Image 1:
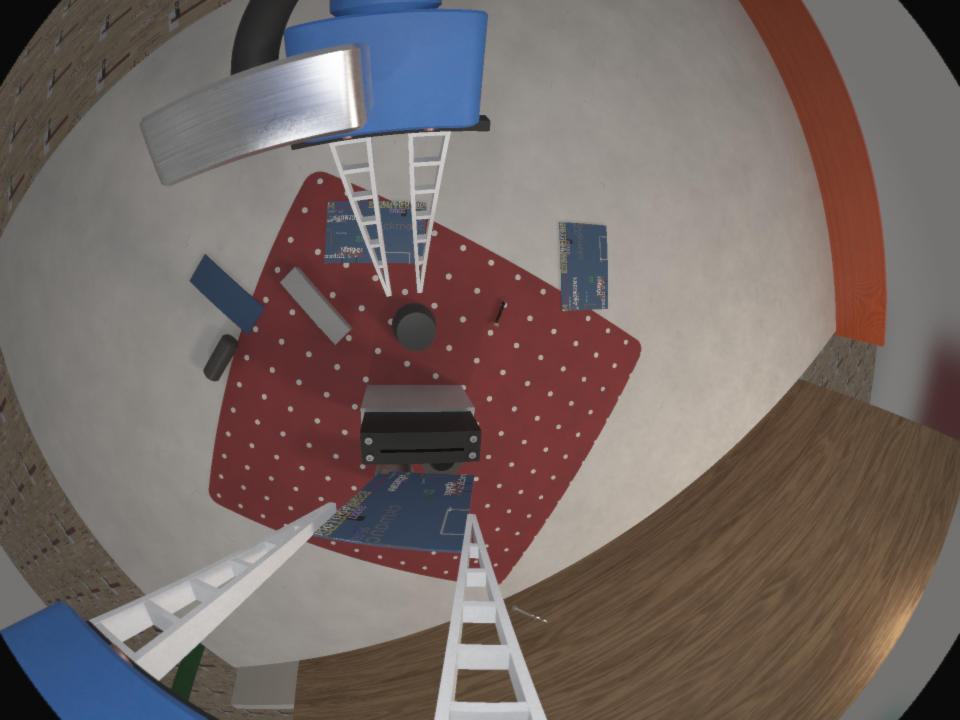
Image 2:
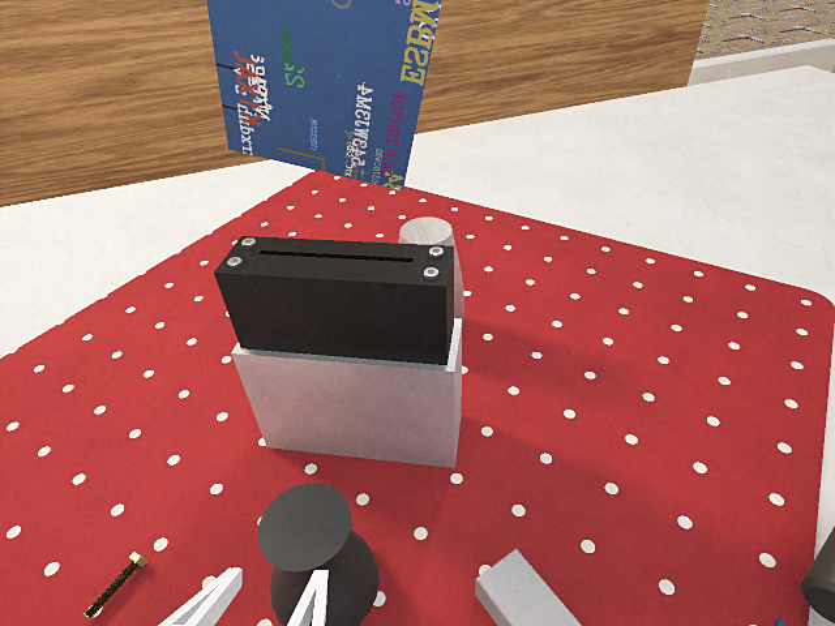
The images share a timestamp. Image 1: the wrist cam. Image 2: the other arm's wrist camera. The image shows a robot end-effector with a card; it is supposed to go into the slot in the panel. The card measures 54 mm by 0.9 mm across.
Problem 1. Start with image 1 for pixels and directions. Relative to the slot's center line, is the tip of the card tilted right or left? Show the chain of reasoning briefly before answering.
Tip at (426, 473)
50 mm back along its center line: (407, 507)
If it were straight, that would be at (437, 530)
The difference has a component of 25.2 px left
At about 2.27 px/mm, that's 25.2 / 2.27 = 11.1 mm
Its tail end leans asin(11.1 / 50) = 13° that way, so its tip points right
Answer: Right
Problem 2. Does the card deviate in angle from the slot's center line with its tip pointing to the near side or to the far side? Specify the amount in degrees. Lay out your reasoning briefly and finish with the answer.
Tip at (426, 473)
50 mm back along its center line: (407, 507)
If it were straight, that would be at (437, 530)
The difference has a component of 23.5 px to the near side
At about 1.72 px/mm, that's 23.5 / 1.72 = 13.7 mm
Its tail end leans asin(13.7 / 50) = 16° that way, so its tip points to the far side
Answer: 16 deg to the far side
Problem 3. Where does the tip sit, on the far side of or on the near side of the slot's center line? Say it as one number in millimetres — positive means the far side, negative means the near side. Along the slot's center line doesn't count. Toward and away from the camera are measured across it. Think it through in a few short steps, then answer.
Image 1: tip at (426, 473), slot at (422, 450)
Image 2: tip at (316, 169), slot at (334, 256)
Let g be the gap along the axis, d the offset away from image 1's camera, and s the offset to the right in image 1
s ≈ 0.3 mm
In image 1 it looks 13.6 mm out along the axis: 0.47 g + 0.88 d = 13.6
In image 2 it looks 26.7 mm out along the axis: 0.84 g + 0.53 d + 0.13 s = 26.7
Solving: g = 33.2 mm, d = -2.3 mm
Answer: -2.3
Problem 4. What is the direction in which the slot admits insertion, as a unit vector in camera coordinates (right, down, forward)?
[-0.23, -0.22, 0.95]
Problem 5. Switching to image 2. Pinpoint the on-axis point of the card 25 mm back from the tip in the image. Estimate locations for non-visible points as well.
(318, 98)
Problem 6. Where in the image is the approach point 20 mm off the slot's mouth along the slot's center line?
(325, 205)
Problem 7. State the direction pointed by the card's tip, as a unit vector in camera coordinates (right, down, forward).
[-0.17, 0.54, 0.82]
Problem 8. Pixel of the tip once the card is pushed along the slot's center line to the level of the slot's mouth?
(333, 260)
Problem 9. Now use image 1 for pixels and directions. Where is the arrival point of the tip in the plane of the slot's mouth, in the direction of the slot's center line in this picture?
(422, 447)
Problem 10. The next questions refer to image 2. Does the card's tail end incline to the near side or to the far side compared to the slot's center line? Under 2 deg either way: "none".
Near side
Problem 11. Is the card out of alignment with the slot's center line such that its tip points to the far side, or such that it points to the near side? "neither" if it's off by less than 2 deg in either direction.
Far side
